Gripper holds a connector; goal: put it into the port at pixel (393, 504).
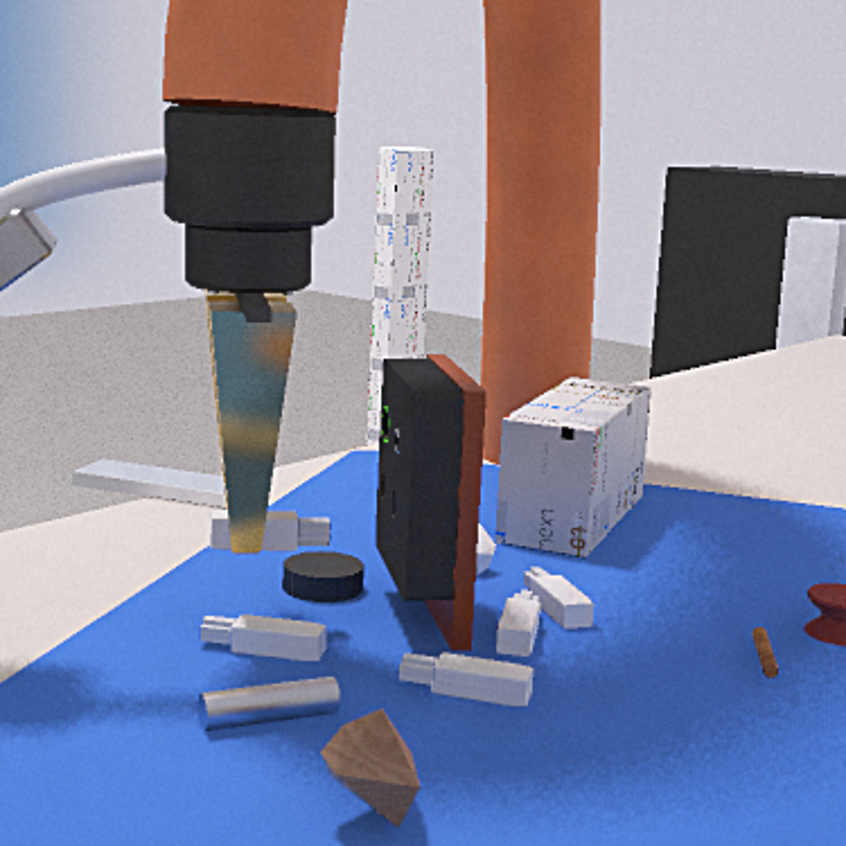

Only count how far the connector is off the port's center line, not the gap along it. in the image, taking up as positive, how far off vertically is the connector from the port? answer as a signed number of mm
-12.5 mm
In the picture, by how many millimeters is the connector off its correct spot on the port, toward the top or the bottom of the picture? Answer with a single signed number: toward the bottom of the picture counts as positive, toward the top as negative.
+12.5 mm
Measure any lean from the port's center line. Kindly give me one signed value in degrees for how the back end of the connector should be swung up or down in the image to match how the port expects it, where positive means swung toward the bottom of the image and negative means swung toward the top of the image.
+2°
